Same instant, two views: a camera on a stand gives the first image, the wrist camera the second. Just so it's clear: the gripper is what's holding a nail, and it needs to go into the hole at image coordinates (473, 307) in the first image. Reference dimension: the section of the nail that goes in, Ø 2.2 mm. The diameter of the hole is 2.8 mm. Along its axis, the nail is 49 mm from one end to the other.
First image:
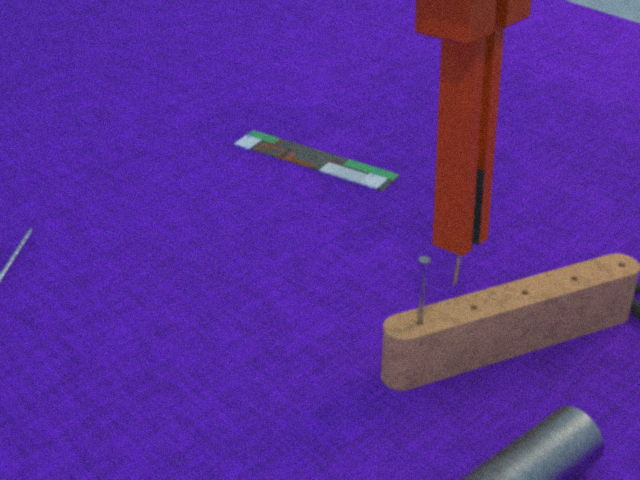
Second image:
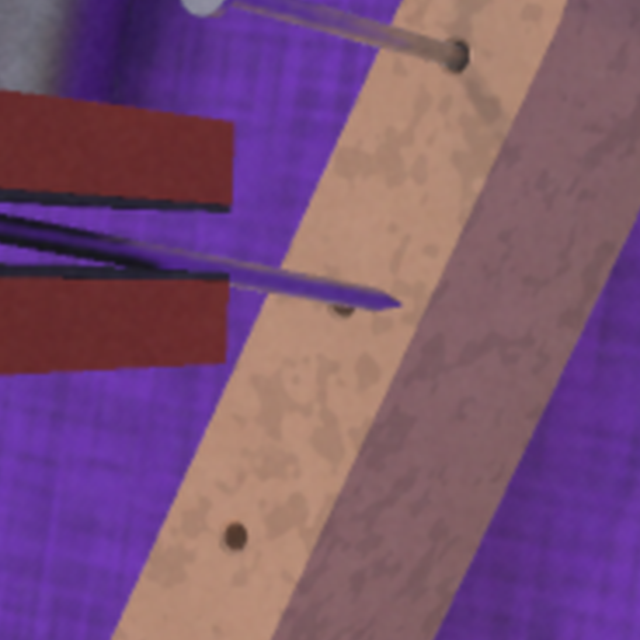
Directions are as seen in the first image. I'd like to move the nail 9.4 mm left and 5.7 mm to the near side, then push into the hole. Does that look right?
No. That move goes the wrong way. Swing the nail's tail end 3° left and 8° to the far side, pivoting on its tip. Shift the nail 9.4 mm right and 5.7 mm to the near side. Then guide it straight in.
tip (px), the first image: (453, 286)
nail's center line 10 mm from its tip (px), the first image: (456, 269)
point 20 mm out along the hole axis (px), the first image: (477, 268)
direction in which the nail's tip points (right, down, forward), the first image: [-0.03, 0.74, 0.68]
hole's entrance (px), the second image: (341, 301)
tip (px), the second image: (401, 304)
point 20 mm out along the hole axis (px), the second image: (186, 289)
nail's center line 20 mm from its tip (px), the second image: (225, 271)
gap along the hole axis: 5.4 mm
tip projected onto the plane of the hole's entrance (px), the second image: (438, 307)
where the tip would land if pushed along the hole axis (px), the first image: (452, 296)
